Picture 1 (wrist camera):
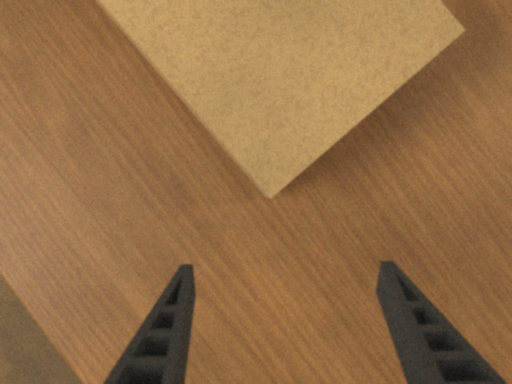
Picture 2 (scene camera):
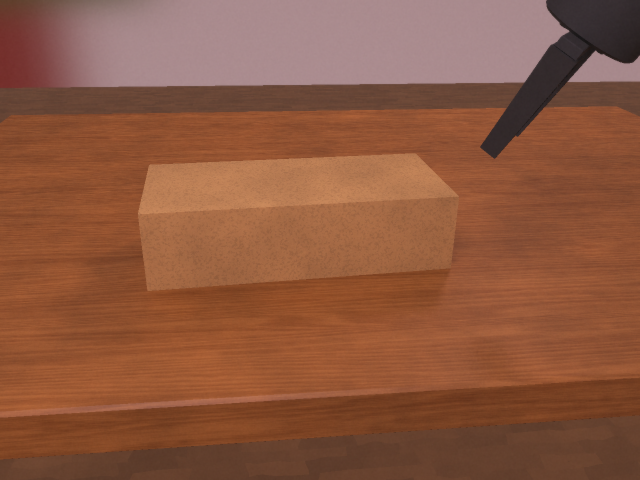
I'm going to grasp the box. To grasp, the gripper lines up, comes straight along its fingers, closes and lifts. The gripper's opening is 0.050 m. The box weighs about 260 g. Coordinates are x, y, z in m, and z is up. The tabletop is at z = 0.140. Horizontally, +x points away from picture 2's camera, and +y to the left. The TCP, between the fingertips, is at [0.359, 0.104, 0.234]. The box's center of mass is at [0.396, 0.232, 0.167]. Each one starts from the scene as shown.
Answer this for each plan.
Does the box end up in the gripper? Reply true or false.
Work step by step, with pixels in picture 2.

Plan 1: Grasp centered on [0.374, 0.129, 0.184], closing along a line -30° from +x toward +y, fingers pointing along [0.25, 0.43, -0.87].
Open fingertips: [433, 219] and [459, 195]
Their height above the table: 0.044 m
Way in: clear.
The fingers overlap it by 0.012 m from their tips.
They meet a corner or a slope.
That's too steep for friction to hold.
Answer: false

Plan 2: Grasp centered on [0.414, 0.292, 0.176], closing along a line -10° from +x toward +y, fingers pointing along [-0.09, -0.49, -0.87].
Open fingertips: [202, 205] and [224, 181]
Their height above the table: 0.036 m
Way in: a finger hits the box at [177, 182].
Answer: false
